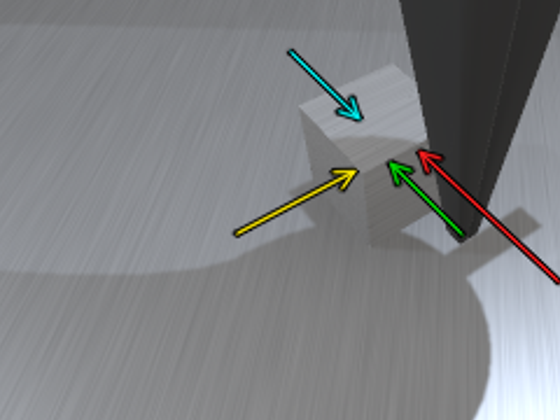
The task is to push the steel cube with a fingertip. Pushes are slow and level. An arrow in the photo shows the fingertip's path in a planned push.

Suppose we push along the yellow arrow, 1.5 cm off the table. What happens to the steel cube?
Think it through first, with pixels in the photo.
The push goes from [236, 233] to [354, 171].
In the photo, it goes mostly right.
The center of mass is at [381, 154].
The push's line passes through the center of mass.
Pushing right, through the center of mass, slides it with almost no turn.
Answer: It slides along with almost no turn.
